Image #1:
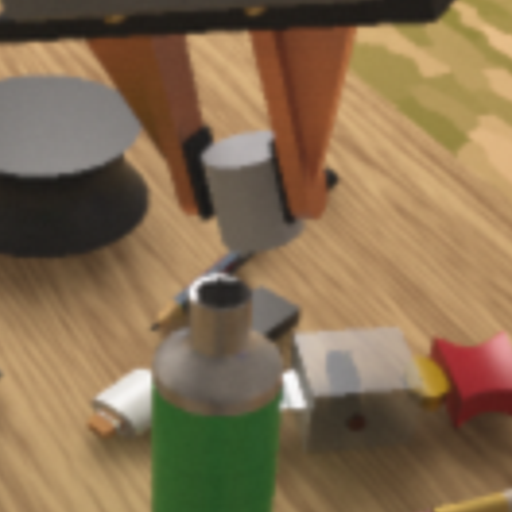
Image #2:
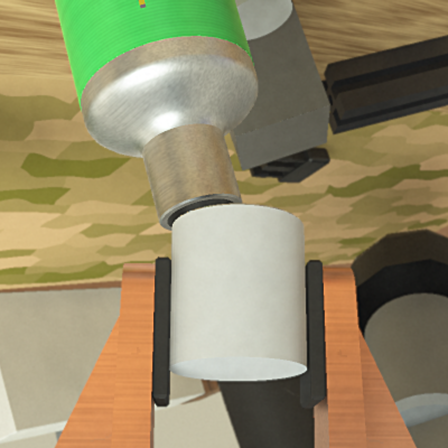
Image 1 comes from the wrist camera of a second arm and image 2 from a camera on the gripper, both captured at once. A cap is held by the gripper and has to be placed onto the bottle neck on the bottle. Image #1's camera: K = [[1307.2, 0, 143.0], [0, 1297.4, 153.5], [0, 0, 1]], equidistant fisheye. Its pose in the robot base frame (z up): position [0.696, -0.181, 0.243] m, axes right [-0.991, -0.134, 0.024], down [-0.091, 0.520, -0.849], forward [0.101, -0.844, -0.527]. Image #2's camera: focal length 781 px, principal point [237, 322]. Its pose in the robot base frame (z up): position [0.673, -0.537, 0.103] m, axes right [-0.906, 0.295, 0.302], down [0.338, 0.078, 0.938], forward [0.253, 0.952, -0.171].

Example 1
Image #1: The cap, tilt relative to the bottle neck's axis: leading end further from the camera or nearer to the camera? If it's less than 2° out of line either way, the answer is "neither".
nearer
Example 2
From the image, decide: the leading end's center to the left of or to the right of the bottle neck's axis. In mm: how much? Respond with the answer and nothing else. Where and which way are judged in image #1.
9.0 mm right
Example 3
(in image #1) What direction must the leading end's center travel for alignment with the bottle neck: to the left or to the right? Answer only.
left
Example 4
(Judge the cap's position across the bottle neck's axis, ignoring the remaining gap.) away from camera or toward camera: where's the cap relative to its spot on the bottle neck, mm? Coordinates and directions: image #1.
away from camera, 11.9 mm
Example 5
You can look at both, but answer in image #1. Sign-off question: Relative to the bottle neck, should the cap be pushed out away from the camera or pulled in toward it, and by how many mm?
In toward the camera, 11.9 mm
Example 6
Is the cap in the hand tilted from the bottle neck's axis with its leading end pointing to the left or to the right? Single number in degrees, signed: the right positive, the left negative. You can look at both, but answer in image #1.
14
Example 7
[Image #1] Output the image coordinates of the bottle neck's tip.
[221, 292]
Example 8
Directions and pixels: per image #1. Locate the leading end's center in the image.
[263, 233]
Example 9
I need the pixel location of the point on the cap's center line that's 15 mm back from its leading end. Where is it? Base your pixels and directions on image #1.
[250, 174]
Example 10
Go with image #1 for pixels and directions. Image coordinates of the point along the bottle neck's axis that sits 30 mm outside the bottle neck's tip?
[225, 177]
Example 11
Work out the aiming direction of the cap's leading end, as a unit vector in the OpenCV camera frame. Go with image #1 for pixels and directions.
[0.22, 0.91, 0.35]
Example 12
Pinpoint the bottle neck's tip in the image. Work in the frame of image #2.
[201, 214]
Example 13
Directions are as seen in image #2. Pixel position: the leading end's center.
[238, 227]
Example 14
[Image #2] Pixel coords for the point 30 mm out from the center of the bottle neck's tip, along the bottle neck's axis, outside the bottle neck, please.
[246, 384]
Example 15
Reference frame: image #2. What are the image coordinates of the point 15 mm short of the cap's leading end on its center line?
[238, 325]
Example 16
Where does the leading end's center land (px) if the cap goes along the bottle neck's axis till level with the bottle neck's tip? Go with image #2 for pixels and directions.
[223, 173]
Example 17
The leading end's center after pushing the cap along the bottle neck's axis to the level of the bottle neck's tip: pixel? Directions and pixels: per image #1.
[261, 265]
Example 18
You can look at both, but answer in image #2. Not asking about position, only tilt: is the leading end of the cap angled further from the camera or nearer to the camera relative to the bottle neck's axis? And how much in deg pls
1° further
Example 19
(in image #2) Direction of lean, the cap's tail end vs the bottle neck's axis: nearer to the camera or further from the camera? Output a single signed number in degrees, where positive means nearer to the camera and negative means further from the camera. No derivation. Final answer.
1
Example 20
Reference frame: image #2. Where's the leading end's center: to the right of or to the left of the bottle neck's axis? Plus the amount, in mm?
5.0 mm right
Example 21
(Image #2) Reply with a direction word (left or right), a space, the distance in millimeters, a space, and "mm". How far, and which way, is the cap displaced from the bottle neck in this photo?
right 5.0 mm
